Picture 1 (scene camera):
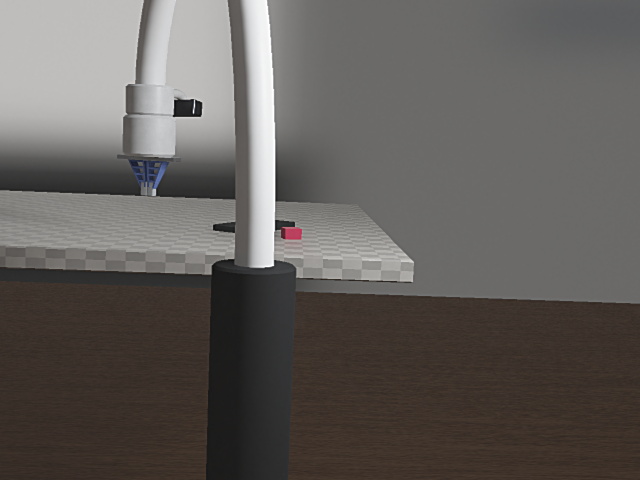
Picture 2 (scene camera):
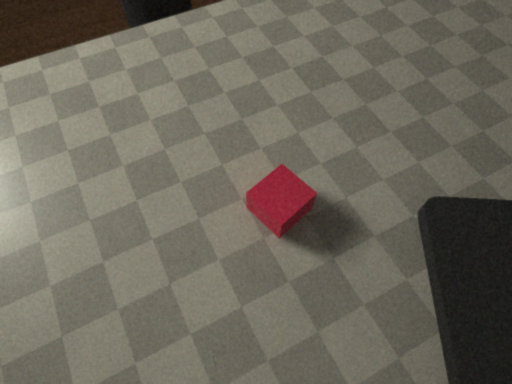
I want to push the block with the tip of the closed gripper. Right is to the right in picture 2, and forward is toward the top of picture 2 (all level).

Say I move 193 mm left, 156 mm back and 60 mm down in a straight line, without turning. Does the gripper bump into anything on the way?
Yes
